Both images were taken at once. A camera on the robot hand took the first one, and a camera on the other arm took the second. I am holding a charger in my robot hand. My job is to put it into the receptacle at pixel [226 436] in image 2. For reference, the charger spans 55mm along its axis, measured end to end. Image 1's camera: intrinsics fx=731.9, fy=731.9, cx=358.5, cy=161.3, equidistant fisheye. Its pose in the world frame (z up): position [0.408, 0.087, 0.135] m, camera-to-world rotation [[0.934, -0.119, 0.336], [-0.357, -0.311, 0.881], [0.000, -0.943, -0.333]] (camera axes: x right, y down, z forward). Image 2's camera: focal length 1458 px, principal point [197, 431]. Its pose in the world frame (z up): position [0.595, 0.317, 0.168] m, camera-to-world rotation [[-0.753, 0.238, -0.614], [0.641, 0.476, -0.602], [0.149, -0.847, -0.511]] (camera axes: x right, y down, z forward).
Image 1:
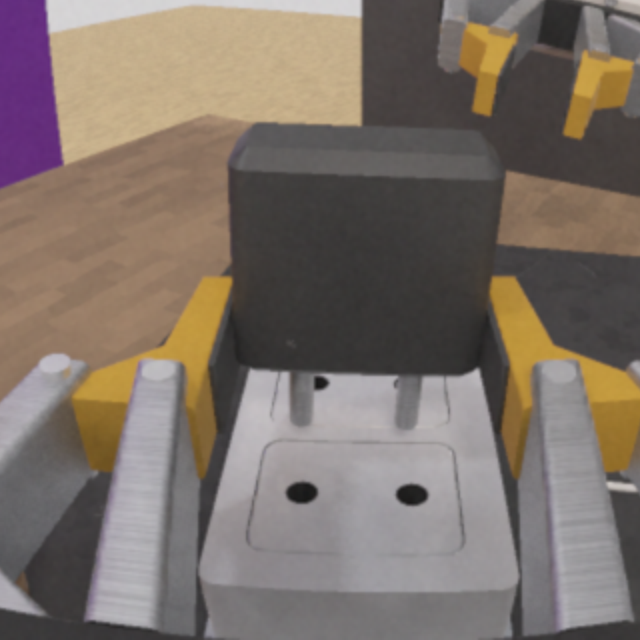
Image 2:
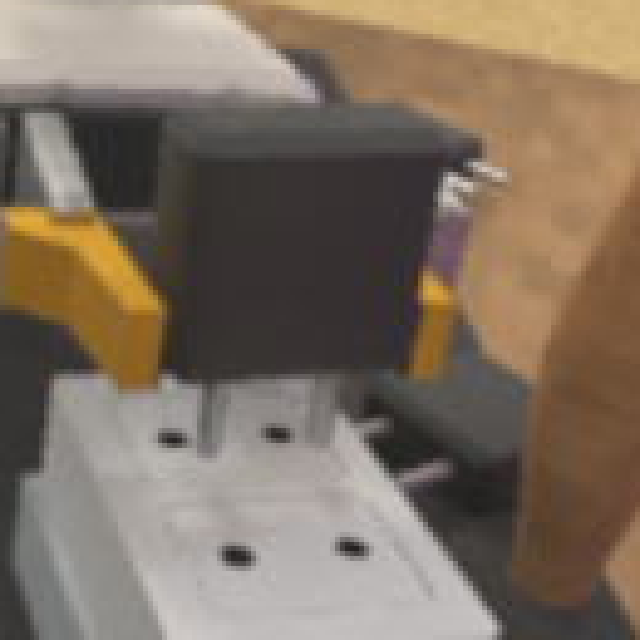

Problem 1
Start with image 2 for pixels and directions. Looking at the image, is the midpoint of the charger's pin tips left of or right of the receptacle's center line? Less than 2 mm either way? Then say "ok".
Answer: Right
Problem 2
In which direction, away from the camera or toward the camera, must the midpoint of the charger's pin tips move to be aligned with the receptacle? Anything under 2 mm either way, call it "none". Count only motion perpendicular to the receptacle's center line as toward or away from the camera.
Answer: Away
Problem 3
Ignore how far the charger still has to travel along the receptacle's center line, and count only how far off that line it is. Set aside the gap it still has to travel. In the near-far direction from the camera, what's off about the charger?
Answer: It's too near the camera.
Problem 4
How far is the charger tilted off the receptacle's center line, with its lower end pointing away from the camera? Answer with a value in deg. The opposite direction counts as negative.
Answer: -1
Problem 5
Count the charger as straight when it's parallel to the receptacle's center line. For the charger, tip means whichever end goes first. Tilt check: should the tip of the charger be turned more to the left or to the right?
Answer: left
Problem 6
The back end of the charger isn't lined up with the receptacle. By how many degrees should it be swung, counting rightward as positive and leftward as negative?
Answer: +3°
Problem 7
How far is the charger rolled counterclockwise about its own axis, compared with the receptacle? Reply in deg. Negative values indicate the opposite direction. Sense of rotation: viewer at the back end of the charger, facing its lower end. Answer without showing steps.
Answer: 2
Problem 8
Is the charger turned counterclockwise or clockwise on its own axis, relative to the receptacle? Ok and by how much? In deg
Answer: 2° counterclockwise
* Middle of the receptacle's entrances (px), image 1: [356, 494]
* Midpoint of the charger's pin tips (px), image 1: [353, 423]
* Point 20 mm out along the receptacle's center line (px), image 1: [356, 406]
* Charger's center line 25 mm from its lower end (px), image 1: [359, 309]
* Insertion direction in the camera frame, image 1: [0.00, 0.94, 0.33]
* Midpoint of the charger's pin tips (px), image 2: [263, 449]
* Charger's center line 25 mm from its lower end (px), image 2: [283, 307]
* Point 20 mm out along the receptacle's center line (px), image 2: [245, 332]
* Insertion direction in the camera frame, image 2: [-0.15, 0.85, 0.51]
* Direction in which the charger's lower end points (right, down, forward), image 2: [-0.10, 0.86, 0.50]
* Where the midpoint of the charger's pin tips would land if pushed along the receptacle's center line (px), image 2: [256, 478]
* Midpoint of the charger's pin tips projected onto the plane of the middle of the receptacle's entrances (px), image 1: [353, 446]
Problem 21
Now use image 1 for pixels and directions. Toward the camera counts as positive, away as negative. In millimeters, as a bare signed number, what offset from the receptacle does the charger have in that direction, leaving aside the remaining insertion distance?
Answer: -12.9
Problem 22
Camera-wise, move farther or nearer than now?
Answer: Nearer
